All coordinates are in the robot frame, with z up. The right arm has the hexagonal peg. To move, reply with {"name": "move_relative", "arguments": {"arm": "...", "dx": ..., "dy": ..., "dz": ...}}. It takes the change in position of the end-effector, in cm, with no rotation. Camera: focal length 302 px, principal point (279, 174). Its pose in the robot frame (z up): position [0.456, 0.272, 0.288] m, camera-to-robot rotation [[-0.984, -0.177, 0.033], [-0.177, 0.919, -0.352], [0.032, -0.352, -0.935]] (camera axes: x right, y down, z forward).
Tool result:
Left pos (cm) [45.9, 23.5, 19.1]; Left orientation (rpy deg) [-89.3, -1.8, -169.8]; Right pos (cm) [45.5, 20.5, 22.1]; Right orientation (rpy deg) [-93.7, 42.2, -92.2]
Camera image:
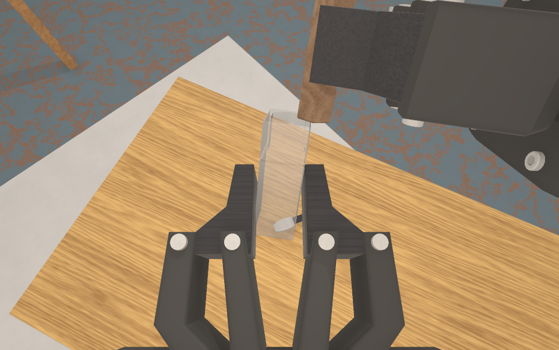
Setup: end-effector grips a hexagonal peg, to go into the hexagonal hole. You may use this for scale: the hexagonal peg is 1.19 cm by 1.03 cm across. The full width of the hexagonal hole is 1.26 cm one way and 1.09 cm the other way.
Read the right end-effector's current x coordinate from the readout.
45.5
